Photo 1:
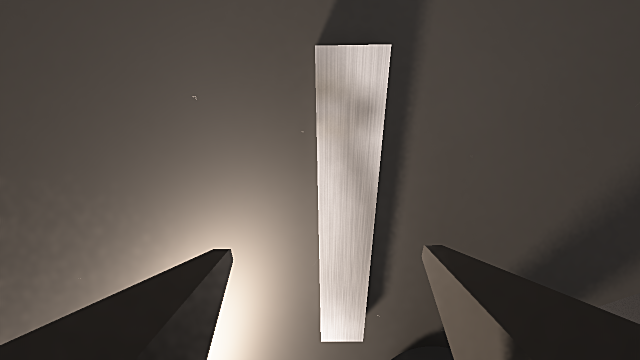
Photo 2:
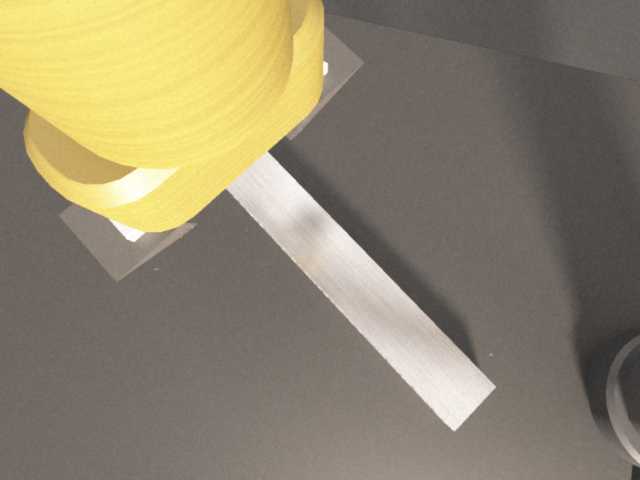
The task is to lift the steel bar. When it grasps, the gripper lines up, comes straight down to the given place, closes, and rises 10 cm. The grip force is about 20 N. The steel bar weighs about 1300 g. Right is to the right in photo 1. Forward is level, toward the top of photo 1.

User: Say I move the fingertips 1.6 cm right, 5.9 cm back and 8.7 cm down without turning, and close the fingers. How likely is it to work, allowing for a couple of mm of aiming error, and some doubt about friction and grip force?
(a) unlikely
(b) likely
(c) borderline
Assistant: b
